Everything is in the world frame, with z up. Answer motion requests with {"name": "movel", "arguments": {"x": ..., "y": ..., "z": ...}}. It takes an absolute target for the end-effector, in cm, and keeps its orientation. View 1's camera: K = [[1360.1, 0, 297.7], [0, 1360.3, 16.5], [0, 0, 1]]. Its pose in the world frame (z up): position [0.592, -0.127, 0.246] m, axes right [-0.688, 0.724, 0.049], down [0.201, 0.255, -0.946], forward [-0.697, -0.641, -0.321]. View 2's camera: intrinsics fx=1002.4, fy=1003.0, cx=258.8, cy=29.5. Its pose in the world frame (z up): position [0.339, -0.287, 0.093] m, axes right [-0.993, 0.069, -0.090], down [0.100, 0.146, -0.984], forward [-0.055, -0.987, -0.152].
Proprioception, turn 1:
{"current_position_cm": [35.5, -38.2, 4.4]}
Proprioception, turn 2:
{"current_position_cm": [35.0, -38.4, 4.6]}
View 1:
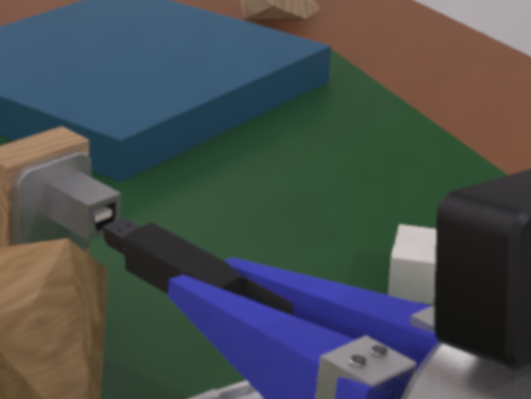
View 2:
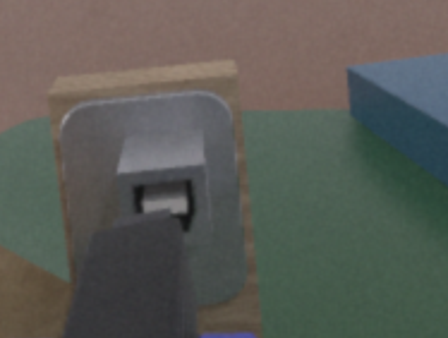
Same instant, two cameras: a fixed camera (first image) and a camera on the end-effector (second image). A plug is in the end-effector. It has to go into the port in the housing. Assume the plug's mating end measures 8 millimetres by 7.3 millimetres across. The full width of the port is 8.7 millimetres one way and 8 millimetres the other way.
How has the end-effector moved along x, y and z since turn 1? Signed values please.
[-0.5, -0.2, 0.2]

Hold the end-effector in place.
{"name": "movel", "arguments": {"x": 35.0, "y": -38.4, "z": 4.6}}
